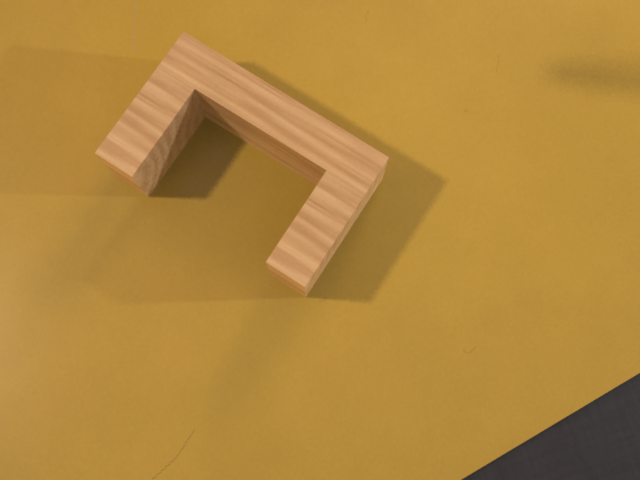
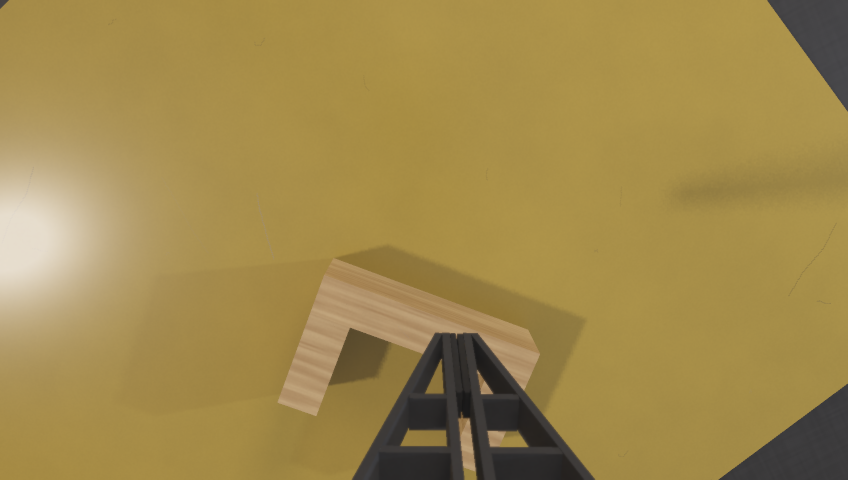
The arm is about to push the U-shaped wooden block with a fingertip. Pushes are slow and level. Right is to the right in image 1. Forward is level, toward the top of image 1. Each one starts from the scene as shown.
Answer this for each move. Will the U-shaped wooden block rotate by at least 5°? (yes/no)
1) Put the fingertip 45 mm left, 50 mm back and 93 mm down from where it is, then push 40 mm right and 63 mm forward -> yes
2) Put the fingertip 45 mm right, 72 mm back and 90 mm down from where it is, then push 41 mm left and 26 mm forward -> no
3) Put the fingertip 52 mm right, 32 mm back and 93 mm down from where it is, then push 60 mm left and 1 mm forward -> yes
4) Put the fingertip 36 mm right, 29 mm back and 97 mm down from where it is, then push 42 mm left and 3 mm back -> yes
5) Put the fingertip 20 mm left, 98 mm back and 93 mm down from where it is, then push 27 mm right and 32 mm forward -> yes
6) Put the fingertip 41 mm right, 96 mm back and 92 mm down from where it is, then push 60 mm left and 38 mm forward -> yes
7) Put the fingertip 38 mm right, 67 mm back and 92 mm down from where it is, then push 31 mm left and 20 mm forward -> no
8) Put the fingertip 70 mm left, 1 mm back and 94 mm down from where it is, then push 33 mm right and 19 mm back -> no
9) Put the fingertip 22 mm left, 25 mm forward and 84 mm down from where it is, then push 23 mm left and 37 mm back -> yes
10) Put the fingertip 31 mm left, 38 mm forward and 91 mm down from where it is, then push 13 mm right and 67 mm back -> yes
